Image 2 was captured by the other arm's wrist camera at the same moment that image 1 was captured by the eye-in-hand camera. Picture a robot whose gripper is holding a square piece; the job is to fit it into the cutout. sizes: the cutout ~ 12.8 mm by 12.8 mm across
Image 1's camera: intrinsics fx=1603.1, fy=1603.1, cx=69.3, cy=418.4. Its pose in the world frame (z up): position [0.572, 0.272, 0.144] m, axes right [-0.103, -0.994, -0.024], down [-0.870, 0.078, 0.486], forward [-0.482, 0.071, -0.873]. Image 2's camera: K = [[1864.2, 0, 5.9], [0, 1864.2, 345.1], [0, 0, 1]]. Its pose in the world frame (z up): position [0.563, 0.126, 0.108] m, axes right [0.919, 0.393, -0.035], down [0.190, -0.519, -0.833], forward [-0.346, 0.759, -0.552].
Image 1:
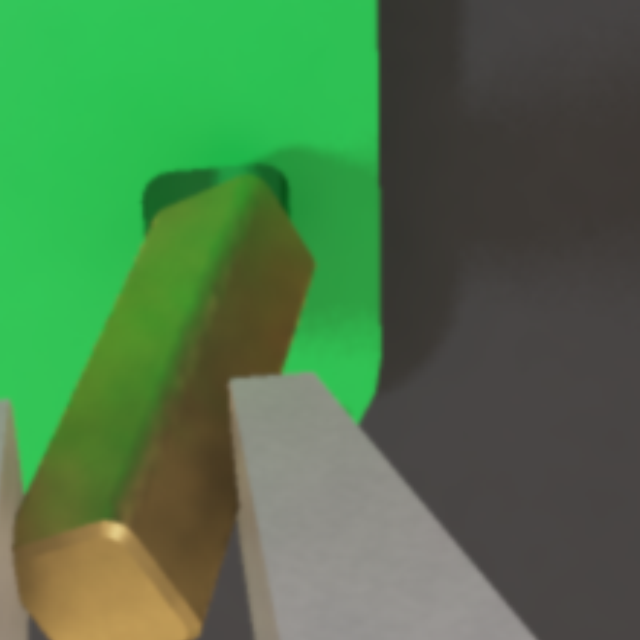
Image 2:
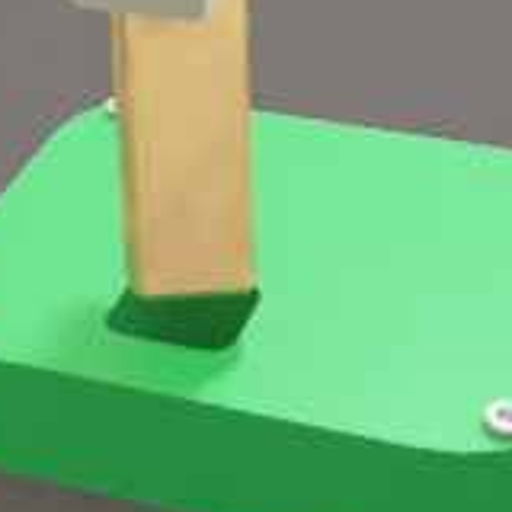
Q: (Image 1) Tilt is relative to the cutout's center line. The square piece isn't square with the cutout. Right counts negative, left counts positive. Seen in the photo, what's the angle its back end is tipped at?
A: 17°
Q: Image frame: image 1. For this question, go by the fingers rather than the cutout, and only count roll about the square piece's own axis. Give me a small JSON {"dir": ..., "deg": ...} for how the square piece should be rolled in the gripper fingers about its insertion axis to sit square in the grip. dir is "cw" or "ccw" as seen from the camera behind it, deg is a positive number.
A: {"dir": "cw", "deg": 29}
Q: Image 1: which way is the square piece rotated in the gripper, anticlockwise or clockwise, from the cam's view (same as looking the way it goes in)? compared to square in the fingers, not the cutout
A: anticlockwise
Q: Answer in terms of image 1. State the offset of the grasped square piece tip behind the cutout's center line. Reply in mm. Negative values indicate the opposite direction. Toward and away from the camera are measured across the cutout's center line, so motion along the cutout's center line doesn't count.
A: -0.8
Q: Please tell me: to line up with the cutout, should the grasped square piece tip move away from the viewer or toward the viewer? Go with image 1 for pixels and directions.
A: Away
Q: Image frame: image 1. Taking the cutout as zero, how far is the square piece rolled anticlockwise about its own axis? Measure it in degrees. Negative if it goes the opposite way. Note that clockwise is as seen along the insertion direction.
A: 27
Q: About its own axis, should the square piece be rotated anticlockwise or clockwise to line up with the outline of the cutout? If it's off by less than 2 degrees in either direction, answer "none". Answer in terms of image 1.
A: Clockwise
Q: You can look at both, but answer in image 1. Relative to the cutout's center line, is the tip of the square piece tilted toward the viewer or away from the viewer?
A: Toward
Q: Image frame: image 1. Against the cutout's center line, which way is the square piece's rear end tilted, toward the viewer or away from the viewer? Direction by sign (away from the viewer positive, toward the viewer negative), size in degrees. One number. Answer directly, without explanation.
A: 8
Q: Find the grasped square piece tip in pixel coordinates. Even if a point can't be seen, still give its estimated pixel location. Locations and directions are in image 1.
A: [235, 240]
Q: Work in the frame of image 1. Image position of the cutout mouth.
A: [217, 236]
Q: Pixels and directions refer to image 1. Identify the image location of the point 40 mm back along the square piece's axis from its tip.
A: [111, 560]
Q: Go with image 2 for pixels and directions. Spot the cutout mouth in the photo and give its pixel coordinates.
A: [183, 307]
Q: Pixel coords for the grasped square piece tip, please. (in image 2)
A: [189, 285]
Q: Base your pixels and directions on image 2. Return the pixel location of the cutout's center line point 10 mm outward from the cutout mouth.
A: [185, 215]
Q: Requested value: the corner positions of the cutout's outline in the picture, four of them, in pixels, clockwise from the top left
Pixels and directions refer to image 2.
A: [142, 263], [268, 286], [228, 356], [96, 329]
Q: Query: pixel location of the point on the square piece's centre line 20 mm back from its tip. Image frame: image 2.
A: [179, 70]
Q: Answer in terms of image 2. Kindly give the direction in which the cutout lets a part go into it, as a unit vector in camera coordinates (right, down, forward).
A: [0.04, 0.83, 0.55]
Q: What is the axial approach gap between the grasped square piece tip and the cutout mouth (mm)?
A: 3.5 mm
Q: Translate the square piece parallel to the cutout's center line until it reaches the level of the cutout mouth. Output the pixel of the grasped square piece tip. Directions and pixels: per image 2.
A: [188, 317]
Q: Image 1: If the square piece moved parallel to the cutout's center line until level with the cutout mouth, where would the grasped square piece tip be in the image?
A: [233, 225]
